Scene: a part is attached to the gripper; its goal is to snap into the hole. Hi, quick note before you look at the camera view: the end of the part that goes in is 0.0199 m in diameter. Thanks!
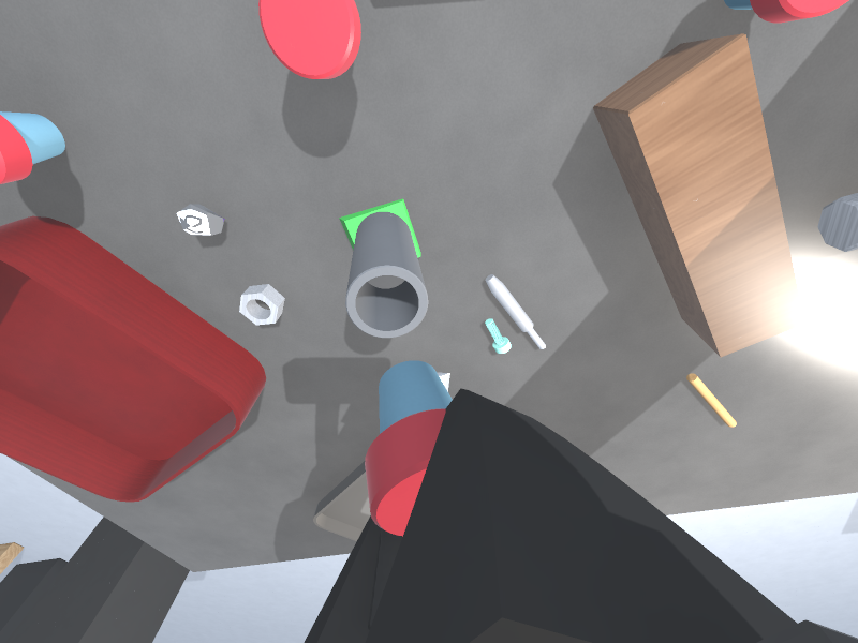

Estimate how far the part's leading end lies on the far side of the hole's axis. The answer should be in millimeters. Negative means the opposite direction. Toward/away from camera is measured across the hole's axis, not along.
10

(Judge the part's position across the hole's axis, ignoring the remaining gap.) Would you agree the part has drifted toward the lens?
No

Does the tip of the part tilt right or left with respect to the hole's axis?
Left

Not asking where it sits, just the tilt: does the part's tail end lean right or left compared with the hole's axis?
Right

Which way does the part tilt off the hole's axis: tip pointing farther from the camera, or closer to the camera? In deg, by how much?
Closer, 4 degrees

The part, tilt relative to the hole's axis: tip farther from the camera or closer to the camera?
Closer

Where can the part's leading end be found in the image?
(408, 383)

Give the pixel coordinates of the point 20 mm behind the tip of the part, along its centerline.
(426, 444)

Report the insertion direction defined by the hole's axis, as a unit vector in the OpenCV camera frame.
[-0.12, -0.52, 0.84]

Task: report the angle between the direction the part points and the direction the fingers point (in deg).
16 degrees

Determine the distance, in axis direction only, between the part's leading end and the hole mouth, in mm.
27 mm

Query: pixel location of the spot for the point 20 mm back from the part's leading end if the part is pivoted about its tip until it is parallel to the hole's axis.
(415, 442)

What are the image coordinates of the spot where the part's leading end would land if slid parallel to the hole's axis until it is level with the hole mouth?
(402, 329)

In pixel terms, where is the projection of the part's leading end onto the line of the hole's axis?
(390, 355)

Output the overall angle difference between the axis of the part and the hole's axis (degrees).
8 degrees
